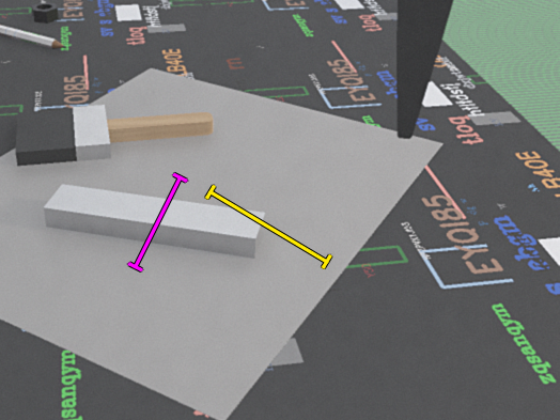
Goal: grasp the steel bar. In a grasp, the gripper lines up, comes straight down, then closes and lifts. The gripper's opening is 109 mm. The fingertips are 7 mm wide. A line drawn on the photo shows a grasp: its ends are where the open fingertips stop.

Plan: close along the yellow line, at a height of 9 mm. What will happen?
It slips out as the fingers close.
